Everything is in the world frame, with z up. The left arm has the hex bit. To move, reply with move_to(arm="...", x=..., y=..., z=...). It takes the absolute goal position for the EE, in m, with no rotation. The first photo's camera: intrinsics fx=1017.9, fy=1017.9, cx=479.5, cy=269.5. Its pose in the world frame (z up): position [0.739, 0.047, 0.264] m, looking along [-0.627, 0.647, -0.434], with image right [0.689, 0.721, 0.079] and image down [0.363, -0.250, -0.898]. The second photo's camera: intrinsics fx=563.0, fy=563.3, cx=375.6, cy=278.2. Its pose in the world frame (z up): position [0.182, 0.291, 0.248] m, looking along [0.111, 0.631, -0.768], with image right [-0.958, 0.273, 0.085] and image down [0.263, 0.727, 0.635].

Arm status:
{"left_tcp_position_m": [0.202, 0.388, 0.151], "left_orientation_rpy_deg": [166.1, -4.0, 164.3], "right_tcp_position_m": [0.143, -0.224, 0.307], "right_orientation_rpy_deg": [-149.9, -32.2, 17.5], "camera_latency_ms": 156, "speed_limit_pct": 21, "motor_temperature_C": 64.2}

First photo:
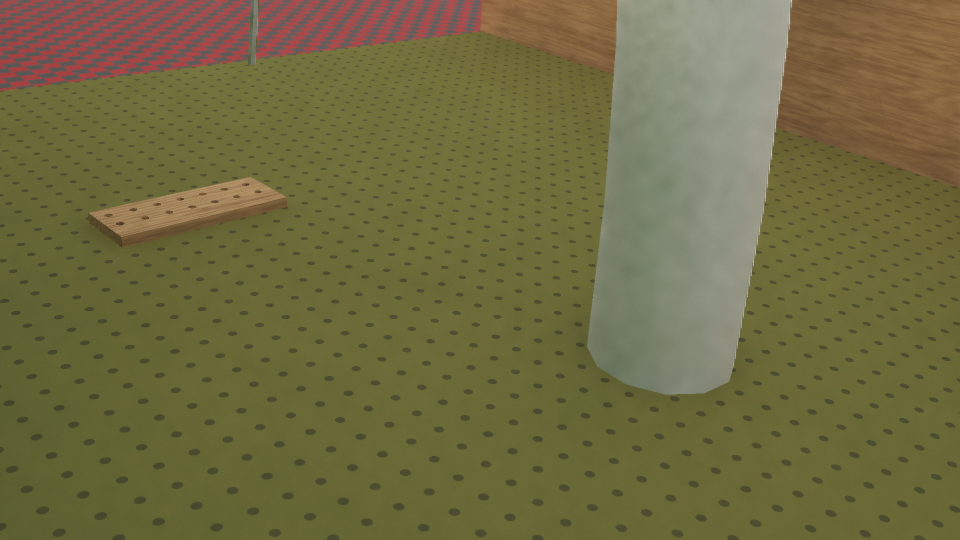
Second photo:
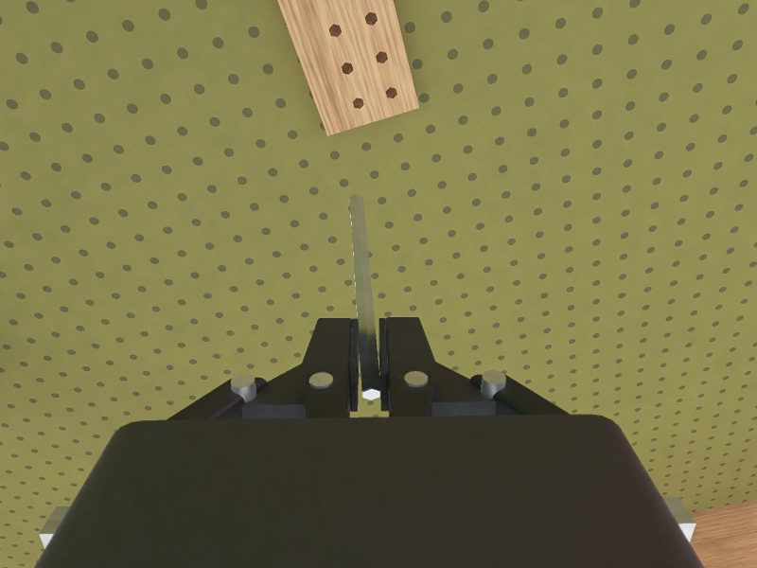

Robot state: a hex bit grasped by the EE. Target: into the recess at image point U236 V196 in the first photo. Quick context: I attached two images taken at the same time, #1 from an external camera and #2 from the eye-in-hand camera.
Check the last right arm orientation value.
[-149.9, -32.2, 17.5]
